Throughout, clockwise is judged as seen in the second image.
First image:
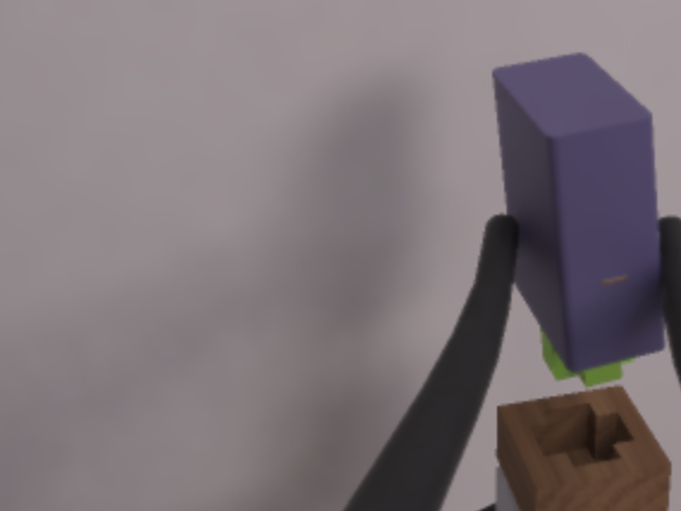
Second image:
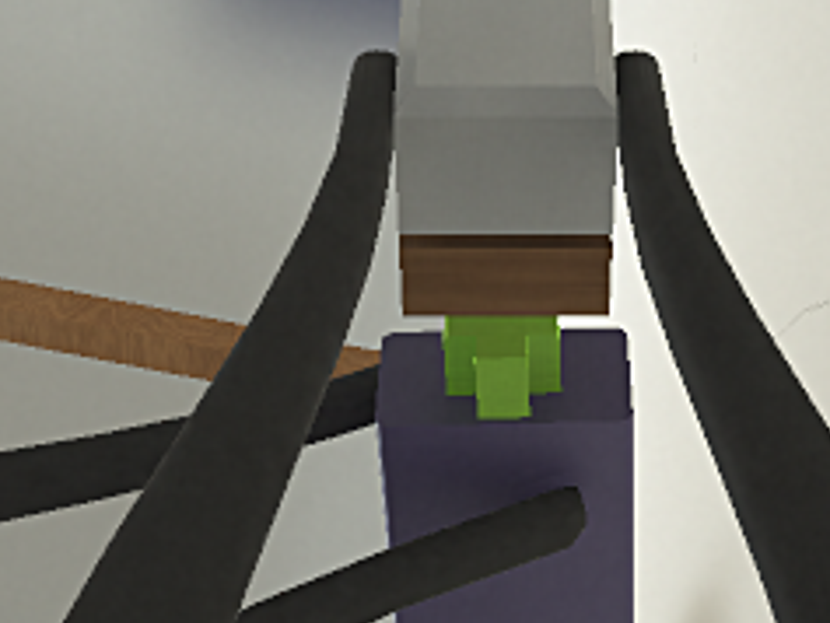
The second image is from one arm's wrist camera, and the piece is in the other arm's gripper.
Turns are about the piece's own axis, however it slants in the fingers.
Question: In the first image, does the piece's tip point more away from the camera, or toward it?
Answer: away

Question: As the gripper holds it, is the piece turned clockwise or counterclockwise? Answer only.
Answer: clockwise

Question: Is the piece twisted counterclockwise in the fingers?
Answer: no
